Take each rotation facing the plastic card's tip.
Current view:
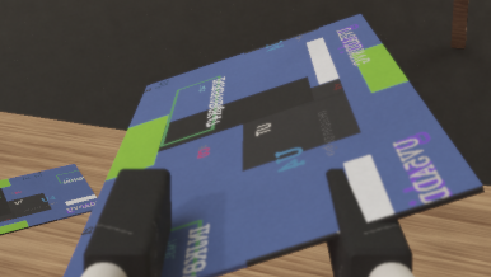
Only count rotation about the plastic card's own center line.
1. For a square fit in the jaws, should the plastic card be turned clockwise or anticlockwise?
anticlockwise
